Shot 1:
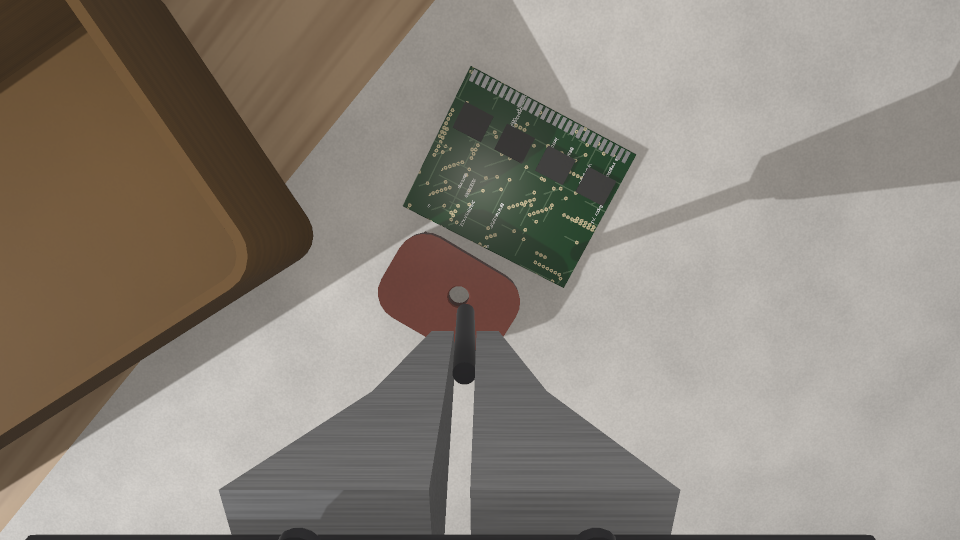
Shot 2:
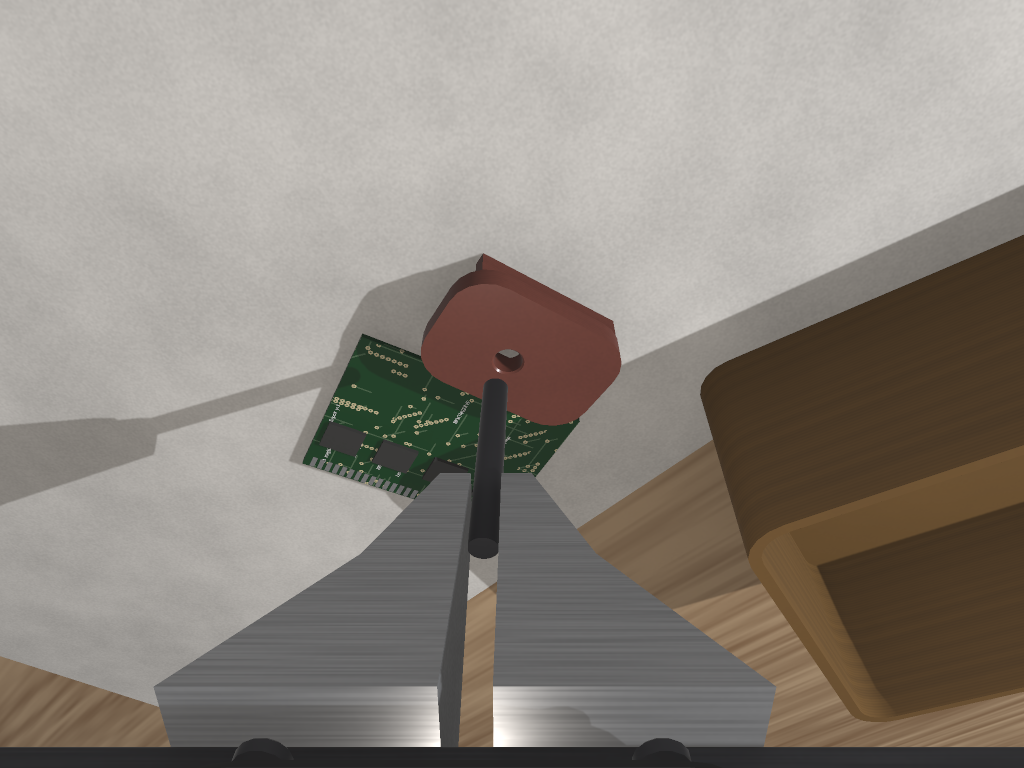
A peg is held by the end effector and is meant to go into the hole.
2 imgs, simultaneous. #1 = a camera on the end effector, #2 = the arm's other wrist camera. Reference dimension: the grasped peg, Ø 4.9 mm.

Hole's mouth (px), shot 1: (458, 296)
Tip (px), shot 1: (465, 312)
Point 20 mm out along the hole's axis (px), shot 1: (455, 312)
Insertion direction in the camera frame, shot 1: [0.00, -0.15, 0.99]
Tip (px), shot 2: (495, 388)
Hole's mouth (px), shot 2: (508, 362)
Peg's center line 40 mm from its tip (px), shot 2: (483, 545)
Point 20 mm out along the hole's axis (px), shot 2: (507, 428)
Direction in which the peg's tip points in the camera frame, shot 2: [0.03, -0.60, 0.80]
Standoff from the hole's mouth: 10.8 mm
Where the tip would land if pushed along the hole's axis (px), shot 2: (496, 354)
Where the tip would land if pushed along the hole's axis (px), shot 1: (466, 303)
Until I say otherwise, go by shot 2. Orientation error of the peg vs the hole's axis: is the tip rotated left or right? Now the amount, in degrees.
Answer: Right, 2°
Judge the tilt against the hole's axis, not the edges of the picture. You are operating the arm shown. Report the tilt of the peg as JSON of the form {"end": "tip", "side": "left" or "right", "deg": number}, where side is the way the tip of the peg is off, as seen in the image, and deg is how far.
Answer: {"end": "tip", "side": "right", "deg": 2}
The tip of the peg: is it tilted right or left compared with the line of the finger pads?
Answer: Right
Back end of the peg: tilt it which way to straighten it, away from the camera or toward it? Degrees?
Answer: Away from the camera, 4°
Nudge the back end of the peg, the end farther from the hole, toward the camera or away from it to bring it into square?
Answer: Away from it
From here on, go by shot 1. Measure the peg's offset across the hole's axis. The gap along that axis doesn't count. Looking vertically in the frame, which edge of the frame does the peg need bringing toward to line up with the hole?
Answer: The top edge
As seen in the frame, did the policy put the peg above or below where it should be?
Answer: Below
